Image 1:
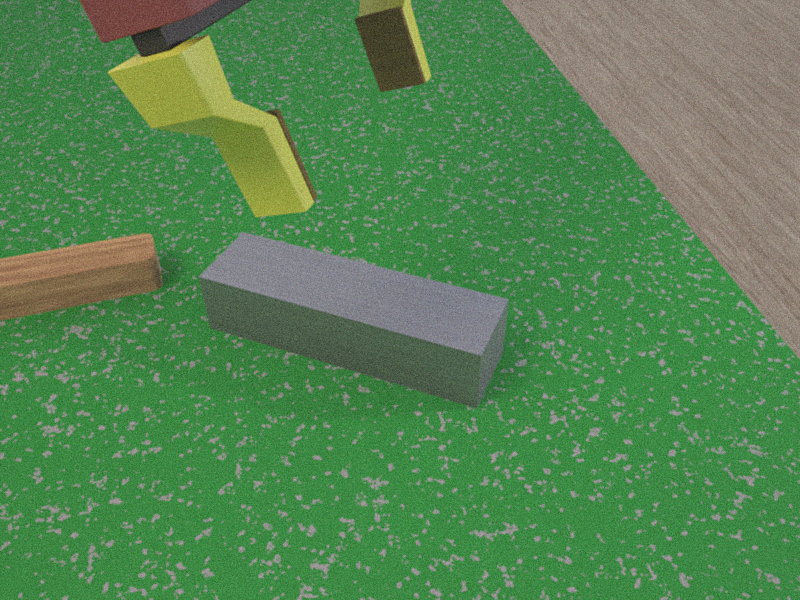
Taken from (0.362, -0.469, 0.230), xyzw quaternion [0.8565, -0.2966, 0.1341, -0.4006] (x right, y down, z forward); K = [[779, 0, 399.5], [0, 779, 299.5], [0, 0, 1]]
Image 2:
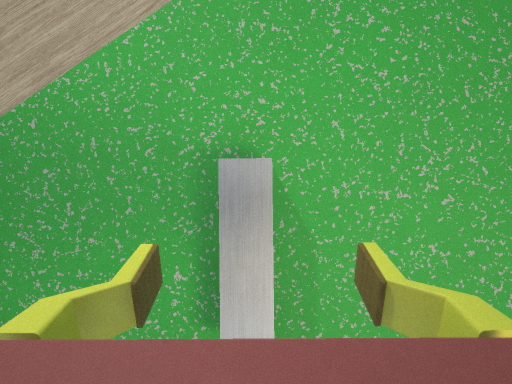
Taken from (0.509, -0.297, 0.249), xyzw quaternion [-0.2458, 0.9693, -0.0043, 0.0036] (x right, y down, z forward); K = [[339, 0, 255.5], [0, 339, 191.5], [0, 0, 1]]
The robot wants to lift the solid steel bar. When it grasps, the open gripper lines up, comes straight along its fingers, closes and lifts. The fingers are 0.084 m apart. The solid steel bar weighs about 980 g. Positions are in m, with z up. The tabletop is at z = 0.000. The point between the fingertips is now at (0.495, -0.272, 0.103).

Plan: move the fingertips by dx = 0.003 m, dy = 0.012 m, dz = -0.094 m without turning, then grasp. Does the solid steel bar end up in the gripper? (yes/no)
yes
